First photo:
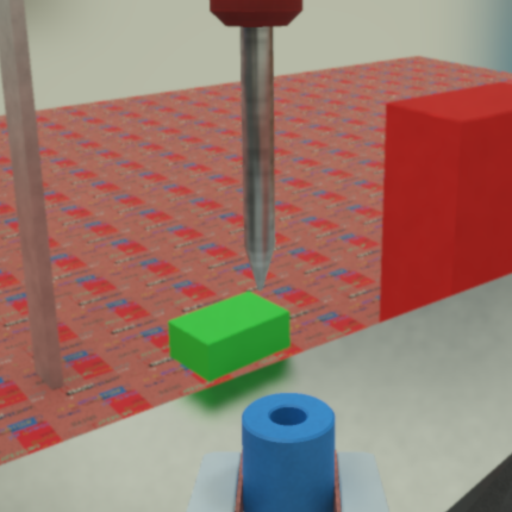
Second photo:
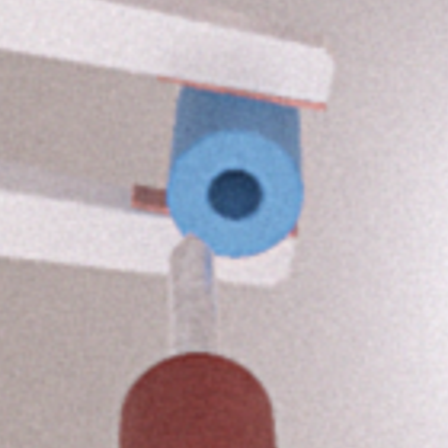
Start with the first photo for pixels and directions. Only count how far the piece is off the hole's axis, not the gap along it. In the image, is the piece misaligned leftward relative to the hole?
Yes
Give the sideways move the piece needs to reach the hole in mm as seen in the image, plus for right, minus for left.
+4.1 mm
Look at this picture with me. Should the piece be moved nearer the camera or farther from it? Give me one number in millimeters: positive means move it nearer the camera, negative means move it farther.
-4.7 mm
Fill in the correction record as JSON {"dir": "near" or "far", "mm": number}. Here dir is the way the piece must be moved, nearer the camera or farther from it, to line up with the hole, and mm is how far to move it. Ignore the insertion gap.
{"dir": "far", "mm": 4.7}
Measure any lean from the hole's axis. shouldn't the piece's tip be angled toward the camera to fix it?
no
